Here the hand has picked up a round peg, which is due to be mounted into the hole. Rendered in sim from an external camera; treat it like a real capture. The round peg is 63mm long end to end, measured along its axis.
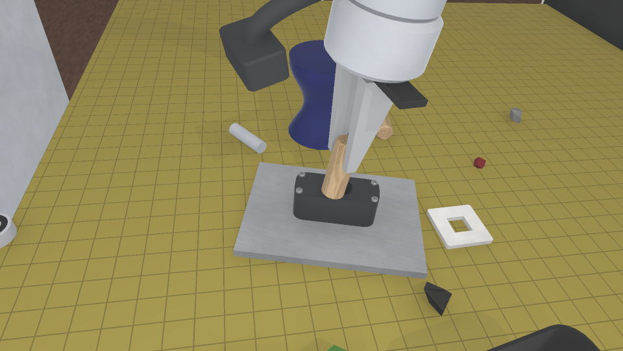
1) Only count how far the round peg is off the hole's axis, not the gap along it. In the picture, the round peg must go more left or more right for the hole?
More right
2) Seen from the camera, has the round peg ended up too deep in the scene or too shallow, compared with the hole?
Too shallow
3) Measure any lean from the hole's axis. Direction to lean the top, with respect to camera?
Toward the camera.
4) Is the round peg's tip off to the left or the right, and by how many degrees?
The left, 7.5°
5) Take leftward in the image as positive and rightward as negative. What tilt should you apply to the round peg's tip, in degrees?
-7.5°
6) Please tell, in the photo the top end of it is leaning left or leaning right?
right
